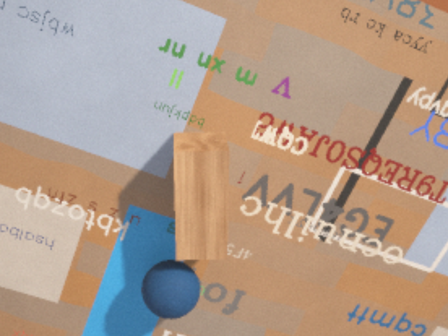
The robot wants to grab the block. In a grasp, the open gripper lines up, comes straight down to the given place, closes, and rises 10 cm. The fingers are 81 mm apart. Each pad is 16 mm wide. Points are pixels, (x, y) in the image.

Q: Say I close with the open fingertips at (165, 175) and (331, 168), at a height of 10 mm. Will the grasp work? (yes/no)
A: yes
